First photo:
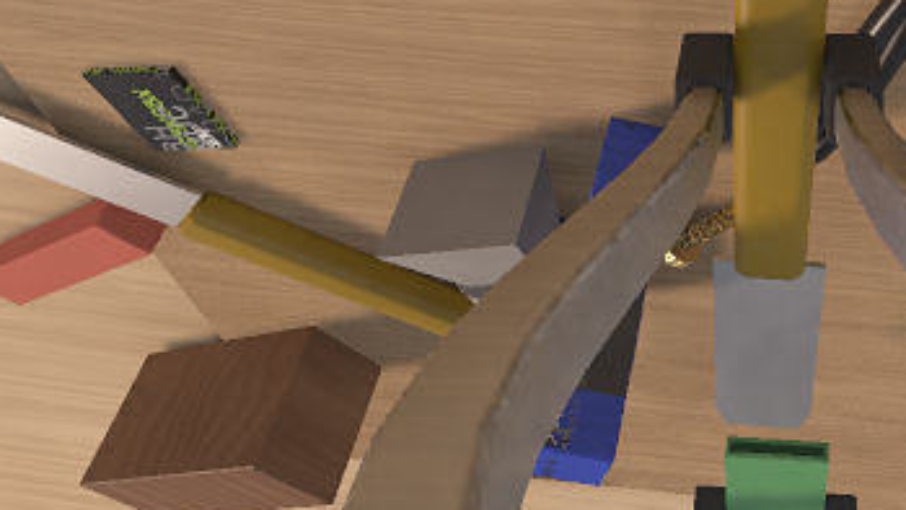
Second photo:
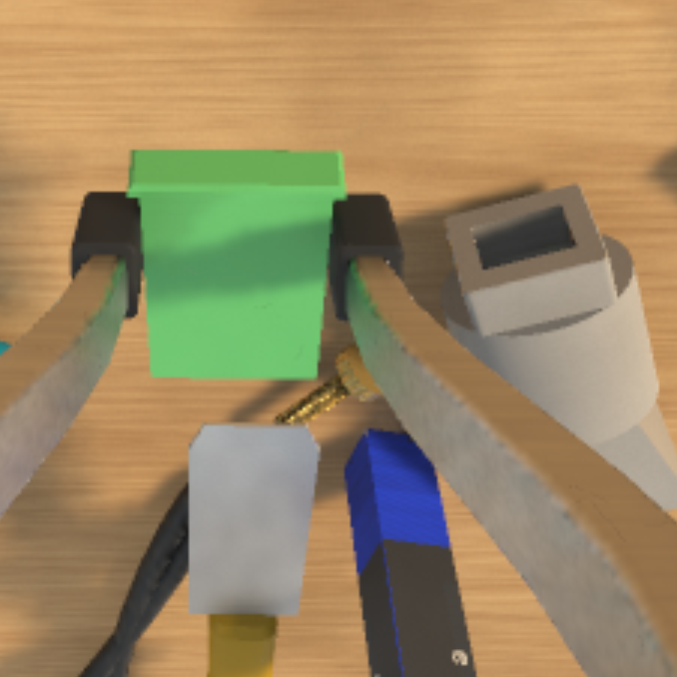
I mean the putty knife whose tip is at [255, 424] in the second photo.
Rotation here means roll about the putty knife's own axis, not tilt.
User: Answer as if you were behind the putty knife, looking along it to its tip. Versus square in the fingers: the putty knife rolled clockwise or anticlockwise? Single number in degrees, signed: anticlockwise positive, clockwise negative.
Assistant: -3.2
